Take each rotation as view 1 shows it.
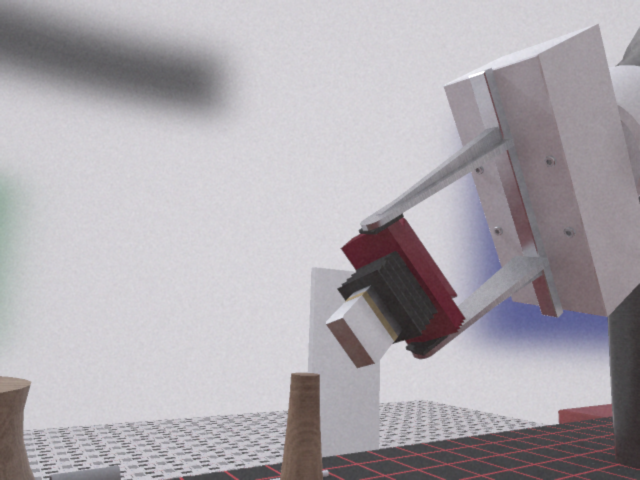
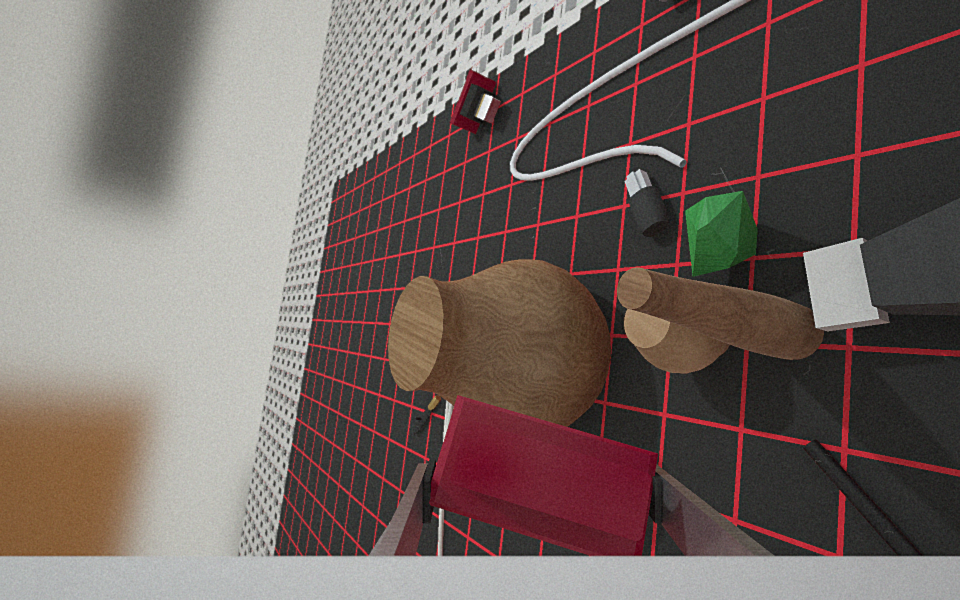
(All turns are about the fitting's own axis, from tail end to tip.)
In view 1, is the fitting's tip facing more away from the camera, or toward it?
toward
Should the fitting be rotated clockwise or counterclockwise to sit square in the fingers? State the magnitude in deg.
clockwise, 16 degrees
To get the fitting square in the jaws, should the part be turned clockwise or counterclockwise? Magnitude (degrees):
clockwise, 16 degrees
